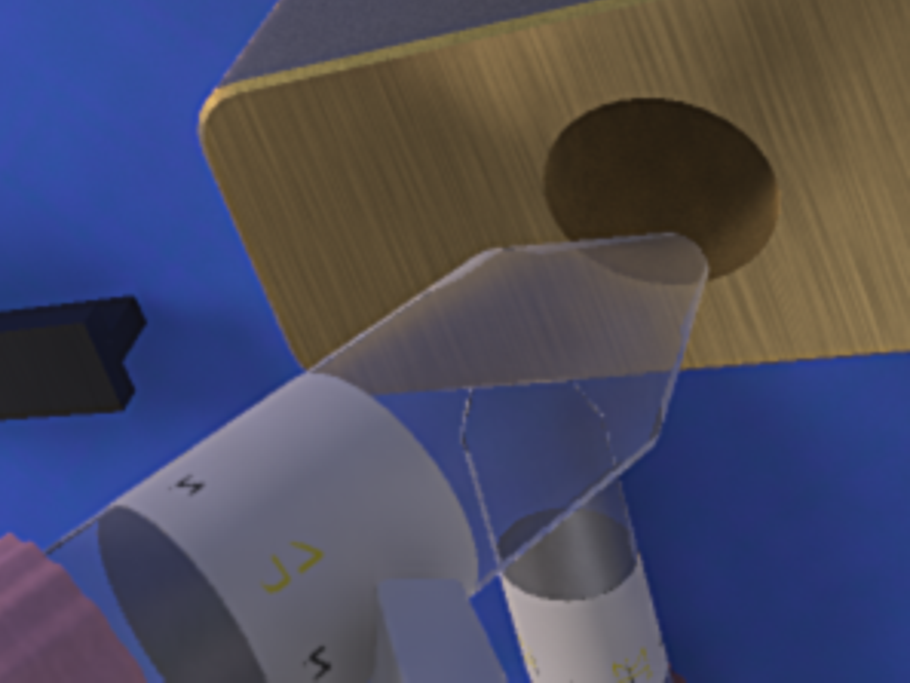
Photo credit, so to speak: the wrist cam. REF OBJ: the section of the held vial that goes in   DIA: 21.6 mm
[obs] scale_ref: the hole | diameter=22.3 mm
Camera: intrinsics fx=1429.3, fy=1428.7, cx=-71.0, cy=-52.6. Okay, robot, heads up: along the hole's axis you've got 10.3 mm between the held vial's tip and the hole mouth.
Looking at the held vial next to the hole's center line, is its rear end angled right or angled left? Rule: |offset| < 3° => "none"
left

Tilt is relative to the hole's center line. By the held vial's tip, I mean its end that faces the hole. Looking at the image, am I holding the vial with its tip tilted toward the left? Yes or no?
No

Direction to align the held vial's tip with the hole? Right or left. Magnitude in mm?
2.9 mm left

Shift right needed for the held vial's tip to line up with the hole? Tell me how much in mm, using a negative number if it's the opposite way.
-2.9

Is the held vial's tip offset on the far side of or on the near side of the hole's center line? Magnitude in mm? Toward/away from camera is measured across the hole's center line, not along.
0.9 mm to the far side

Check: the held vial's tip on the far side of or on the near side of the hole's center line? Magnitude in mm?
0.9 mm to the far side

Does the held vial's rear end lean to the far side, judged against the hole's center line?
yes

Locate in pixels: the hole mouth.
(657, 193)

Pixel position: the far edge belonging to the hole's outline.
(647, 282)

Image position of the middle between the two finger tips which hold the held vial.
(119, 642)

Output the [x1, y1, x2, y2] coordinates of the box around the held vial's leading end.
[656, 233, 708, 282]

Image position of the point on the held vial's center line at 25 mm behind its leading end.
(514, 383)

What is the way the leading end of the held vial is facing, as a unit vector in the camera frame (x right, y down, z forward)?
[0.83, -0.37, 0.41]

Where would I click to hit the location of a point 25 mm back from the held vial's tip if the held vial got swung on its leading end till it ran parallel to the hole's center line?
(666, 414)

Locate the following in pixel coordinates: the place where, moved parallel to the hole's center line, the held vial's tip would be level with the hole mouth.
(687, 205)

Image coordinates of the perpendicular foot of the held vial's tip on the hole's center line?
(650, 244)
